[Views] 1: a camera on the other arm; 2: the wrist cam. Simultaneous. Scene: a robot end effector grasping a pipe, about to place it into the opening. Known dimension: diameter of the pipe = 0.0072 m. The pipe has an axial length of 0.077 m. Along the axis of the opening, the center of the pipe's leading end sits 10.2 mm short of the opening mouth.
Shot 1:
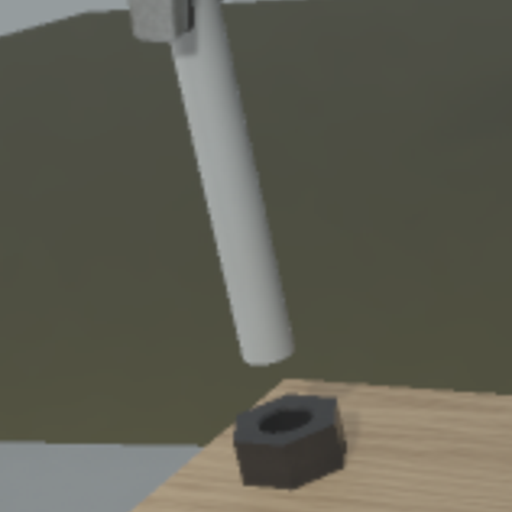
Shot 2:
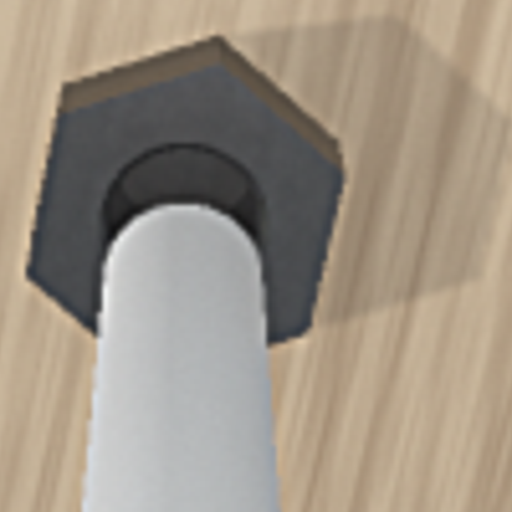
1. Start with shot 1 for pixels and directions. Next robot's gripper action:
It's lined up and straight, so guide it straight in.
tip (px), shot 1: (269,352)
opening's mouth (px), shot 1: (285,419)
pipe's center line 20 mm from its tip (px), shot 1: (238,216)
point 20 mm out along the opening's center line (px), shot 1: (254,286)
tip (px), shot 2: (183,280)
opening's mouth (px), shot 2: (184,226)
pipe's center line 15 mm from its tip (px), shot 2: (182,379)
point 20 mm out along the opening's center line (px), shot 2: (183,343)
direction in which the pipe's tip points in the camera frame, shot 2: [-0.03, -0.31, 0.95]
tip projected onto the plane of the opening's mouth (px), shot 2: (183,224)
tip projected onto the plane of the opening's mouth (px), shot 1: (284,419)
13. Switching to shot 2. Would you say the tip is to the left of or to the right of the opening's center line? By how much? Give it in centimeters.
0.00 cm
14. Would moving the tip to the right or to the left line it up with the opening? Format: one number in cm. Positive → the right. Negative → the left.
0.00
